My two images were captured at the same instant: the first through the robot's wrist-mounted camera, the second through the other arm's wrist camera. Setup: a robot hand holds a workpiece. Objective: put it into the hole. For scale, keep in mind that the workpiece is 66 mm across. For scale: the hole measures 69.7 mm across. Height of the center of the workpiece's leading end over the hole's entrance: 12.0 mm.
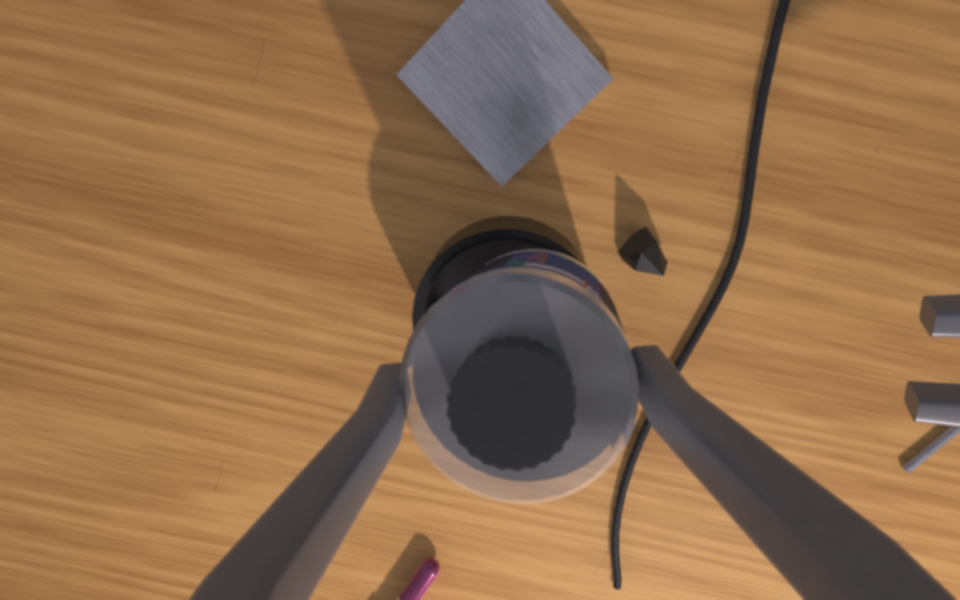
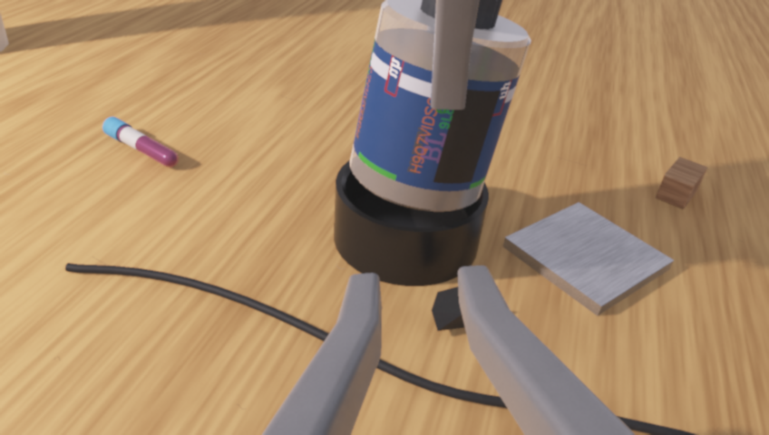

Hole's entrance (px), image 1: (506, 323)
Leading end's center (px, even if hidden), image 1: (534, 331)
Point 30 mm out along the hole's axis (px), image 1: (504, 348)
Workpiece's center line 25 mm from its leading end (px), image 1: (529, 346)
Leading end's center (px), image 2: (414, 177)
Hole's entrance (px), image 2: (412, 185)
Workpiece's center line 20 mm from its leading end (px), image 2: (424, 141)
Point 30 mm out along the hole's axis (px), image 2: (418, 134)
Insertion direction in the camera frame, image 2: [-0.07, 0.81, 0.58]
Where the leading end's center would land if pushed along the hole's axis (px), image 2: (412, 197)
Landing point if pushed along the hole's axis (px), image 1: (533, 321)
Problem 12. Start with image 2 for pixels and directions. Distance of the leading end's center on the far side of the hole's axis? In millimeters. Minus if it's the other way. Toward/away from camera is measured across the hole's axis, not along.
-12
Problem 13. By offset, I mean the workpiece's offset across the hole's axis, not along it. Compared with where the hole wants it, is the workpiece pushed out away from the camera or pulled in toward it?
Pulled in
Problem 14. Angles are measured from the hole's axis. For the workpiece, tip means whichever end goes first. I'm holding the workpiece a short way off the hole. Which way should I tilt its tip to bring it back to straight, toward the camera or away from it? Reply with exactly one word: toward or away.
away
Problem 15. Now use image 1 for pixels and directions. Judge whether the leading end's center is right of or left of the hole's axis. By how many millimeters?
12 mm right
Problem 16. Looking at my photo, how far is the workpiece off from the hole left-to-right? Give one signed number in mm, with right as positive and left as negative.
+12 mm
